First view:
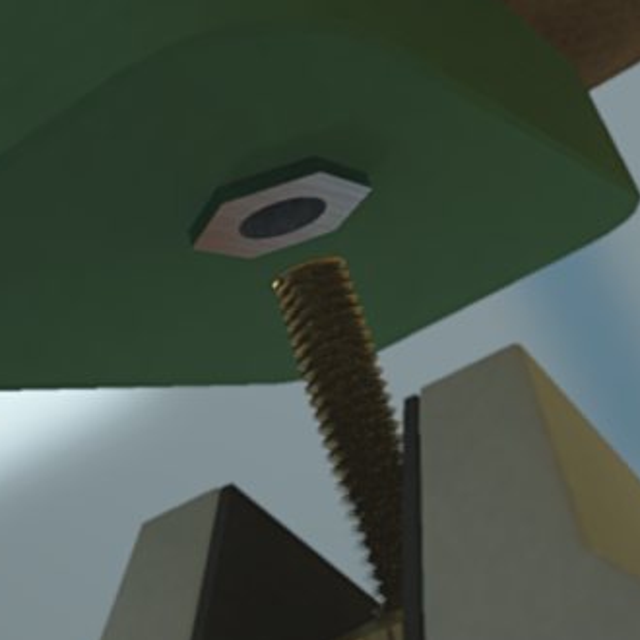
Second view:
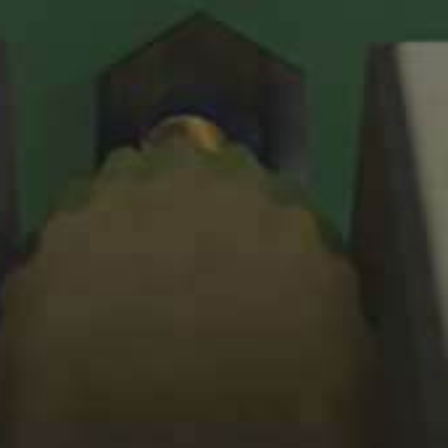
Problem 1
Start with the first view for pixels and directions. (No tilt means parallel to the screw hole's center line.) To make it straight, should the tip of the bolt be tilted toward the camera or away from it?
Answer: The tip should be tilted 2° away from the camera.
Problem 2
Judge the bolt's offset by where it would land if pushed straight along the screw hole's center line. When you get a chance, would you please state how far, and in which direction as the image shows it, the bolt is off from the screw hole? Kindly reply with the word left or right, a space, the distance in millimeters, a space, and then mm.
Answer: right 0.7 mm
